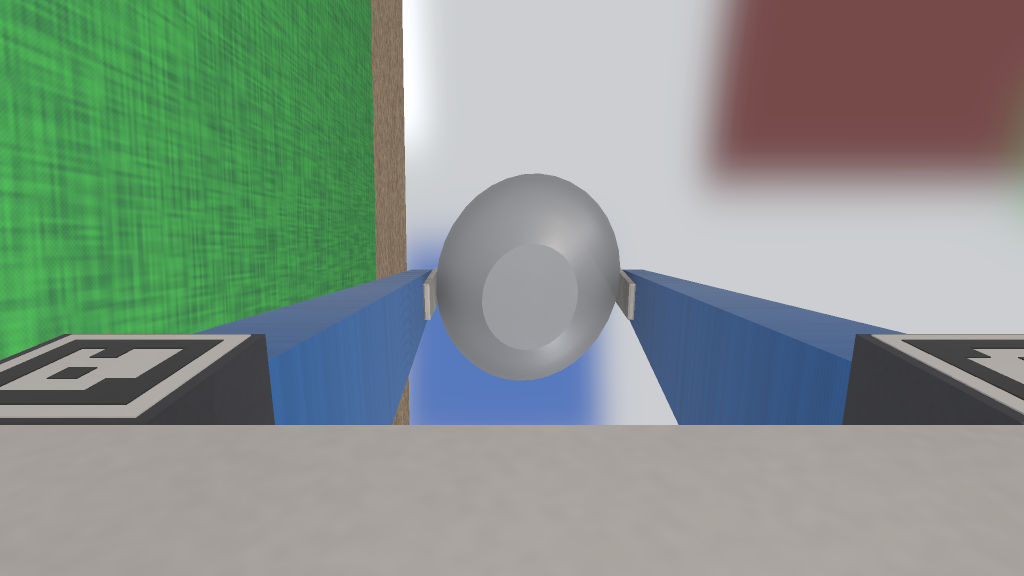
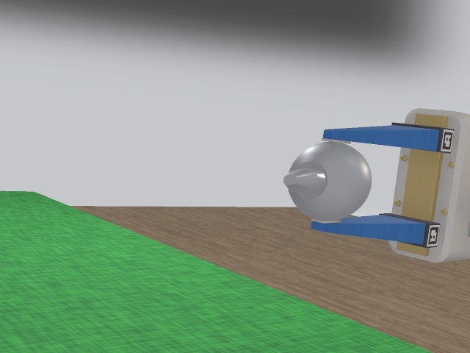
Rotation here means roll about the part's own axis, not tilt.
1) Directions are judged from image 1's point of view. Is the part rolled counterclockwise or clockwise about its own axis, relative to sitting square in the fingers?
Clockwise
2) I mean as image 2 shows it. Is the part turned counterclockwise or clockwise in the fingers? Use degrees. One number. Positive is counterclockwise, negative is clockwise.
14.5
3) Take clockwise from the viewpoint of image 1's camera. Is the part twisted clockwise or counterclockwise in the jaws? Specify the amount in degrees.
14.5 degrees clockwise
